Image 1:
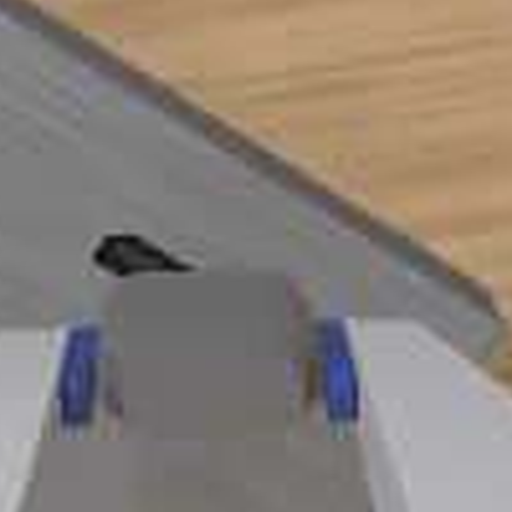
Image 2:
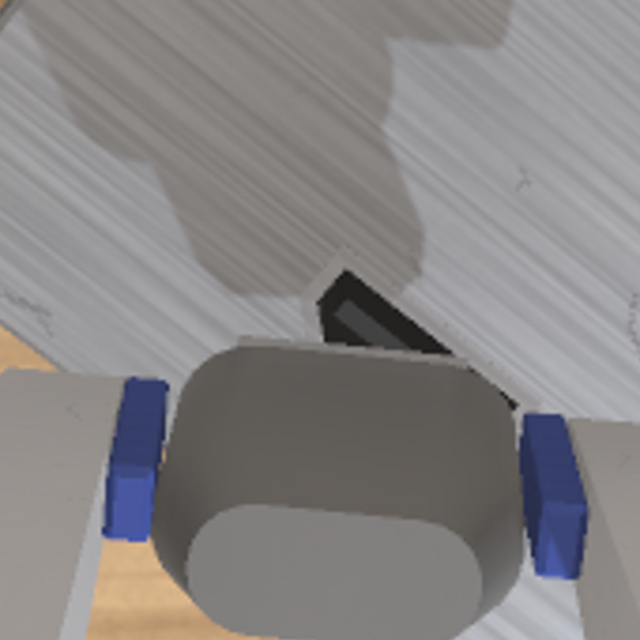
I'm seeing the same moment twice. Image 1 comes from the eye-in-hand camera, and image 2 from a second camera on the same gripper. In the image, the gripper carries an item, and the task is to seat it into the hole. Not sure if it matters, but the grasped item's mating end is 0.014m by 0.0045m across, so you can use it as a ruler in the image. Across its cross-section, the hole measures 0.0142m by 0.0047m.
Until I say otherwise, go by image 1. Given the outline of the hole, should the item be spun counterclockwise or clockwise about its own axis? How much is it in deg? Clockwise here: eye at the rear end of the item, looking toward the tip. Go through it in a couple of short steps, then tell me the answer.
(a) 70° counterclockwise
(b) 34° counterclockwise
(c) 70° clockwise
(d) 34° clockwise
Across its tip, its midline runs from (128, 294) to (269, 289)
Matched to the hole, that would run from (139, 256) to (258, 327)
So it's rolled about 34° counterclockwise
Final answer: d
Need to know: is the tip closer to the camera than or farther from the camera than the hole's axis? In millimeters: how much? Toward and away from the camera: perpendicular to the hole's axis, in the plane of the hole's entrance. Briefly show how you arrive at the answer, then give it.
Image 1: tip at (199, 292), hole at (161, 277)
Image 2: tip at (350, 379), hole at (409, 364)
Let g be the gap along the axis, d the offset away from image 1's camera, and s the offset to the right in image 1
s ≈ 3.8 mm
In image 1 it looks 1.3 mm out along the axis: 0.29 g + 0.96 d - 0.04 s = 1.3
In image 2 it looks 0.5 mm out along the axis: 0.3 g - 0.92 d - 0.24 s = 0.5
Solving: g = 4.9 mm, d = 0.0 mm
Final answer: 0.0 mm
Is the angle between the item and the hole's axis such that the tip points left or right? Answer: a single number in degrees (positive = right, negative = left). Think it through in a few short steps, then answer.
Tip at (199, 292)
30 mm back along its center line: (213, 391)
If it were straight, that would be at (201, 399)
The difference has a component of 12.5 px right
At about 12.15 px/mm, that's 12.5 / 12.15 = 1.0 mm
Its rear end leans asin(1.0 / 30) = 2° that way, so its tip points left
Final answer: -2
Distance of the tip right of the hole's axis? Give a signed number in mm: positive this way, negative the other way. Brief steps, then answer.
Tip at (199, 292), hole at (161, 277)
Gap along the axis ≈ 4.8 mm
Pushed straight in, it lands at (199, 278)
Its miss has a component of 37.5 px right
Scale that way ≈ 9.83 px/mm
Offset = 37.5 / 9.83 = 3.8 mm
Final answer: 3.8
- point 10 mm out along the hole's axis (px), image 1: (160, 306)
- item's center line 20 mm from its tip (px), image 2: (340, 498)
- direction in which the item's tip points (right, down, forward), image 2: [0.03, -0.35, 0.94]
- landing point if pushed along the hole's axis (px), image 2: (349, 356)
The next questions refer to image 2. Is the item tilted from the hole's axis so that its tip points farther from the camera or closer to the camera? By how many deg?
1° closer
